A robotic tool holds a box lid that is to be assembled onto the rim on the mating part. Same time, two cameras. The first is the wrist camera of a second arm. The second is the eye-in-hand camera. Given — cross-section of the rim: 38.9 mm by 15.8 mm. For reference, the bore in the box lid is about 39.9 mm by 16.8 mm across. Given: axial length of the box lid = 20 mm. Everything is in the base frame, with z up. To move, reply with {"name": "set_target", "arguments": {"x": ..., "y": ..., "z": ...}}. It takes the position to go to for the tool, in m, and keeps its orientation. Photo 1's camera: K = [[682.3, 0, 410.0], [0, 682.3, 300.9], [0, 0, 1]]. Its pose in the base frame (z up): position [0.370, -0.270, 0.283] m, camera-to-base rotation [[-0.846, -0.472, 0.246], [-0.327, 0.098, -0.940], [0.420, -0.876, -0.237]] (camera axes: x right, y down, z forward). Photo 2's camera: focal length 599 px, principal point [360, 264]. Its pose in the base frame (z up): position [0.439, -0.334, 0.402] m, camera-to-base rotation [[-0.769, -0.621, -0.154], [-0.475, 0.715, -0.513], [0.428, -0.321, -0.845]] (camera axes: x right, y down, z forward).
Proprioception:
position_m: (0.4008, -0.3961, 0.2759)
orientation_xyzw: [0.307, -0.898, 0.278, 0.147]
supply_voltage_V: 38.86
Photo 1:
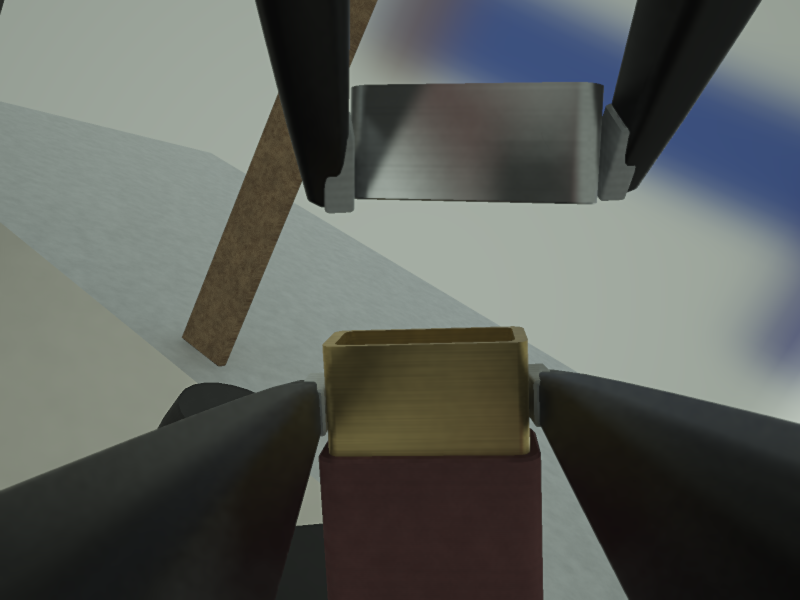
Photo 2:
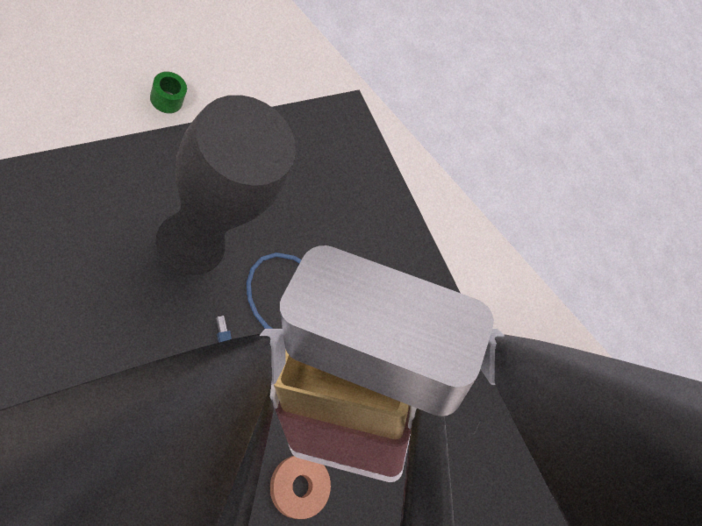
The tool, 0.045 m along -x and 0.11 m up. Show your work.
Now at (0.4008, -0.3961, 0.2759)
Move by (-0.0450, 0.0000, 0.1100)
x: 0.4008 - 0.0450 = 0.3558
y: -0.3961 + 0.0000 = -0.3961
z: 0.2759 + 0.1100 = 0.3859
Final answer: {"name": "set_target", "arguments": {"x": 0.3558, "y": -0.3961, "z": 0.3859}}
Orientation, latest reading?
[0.307, -0.898, 0.278, 0.147]
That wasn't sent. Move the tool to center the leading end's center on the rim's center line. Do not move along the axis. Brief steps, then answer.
Now at (0.4008, -0.3961, 0.2759)
Move by (0.0088, 0.0016, -0.0047)
x: 0.4008 + 0.0088 = 0.4096
y: -0.3961 + 0.0016 = -0.3945
z: 0.2759 - 0.0047 = 0.2712
Final answer: {"name": "set_target", "arguments": {"x": 0.4096, "y": -0.3945, "z": 0.2712}}
